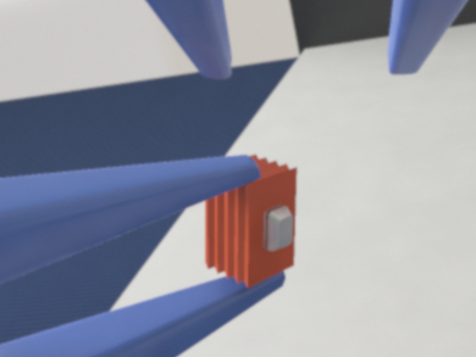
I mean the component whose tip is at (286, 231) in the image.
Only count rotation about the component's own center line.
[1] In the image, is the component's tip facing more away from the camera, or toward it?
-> Toward
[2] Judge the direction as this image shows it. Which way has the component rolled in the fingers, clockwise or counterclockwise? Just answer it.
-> Clockwise
